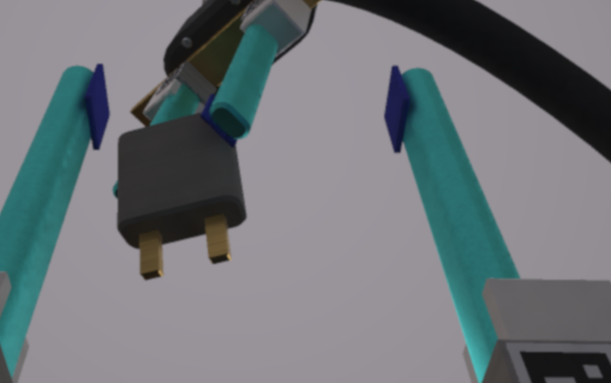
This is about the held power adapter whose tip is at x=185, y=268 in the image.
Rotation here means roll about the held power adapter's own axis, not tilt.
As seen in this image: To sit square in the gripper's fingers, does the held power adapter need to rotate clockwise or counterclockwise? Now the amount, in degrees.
counterclockwise, 31°
